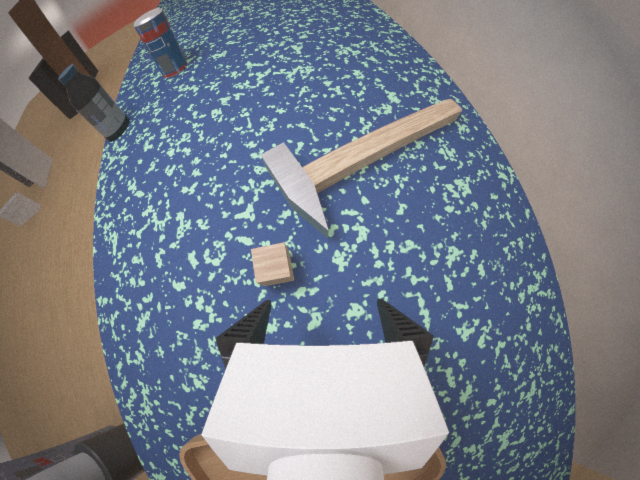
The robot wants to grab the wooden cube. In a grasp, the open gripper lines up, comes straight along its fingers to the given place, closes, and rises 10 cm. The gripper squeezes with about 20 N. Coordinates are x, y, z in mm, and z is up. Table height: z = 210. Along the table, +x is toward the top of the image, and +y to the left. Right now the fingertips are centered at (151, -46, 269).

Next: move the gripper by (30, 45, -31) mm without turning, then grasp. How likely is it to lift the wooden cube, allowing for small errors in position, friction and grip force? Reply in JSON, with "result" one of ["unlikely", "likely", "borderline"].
{"result": "likely"}

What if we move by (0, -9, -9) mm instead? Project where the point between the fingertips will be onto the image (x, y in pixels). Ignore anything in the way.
(335, 303)

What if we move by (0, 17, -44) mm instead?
(305, 304)

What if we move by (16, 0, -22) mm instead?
(324, 284)

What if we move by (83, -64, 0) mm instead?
(400, 198)
